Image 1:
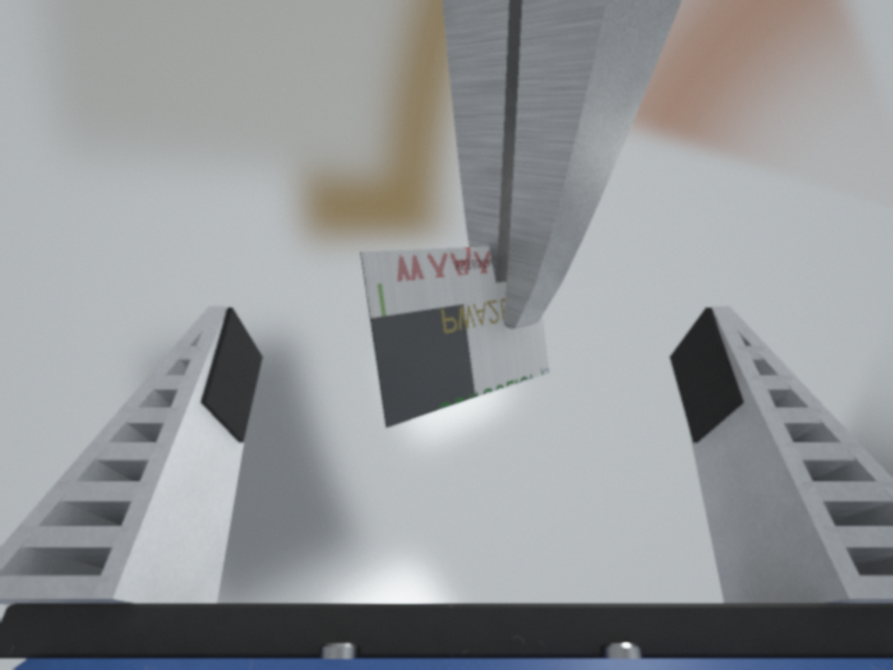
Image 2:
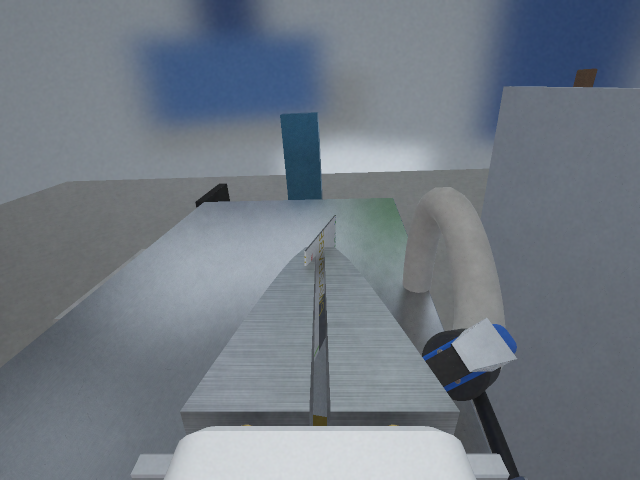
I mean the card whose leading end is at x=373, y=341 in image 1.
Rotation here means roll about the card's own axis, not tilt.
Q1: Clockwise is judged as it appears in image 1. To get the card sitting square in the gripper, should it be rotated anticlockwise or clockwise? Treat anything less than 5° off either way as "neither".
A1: Clockwise

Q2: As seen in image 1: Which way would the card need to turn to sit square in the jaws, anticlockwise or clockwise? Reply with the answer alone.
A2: Clockwise

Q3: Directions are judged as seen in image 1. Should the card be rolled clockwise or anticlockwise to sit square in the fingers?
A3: Clockwise

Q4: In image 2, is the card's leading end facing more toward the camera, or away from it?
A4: Away

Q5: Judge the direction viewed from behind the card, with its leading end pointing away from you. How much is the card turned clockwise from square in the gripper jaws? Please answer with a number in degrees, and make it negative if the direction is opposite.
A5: 19
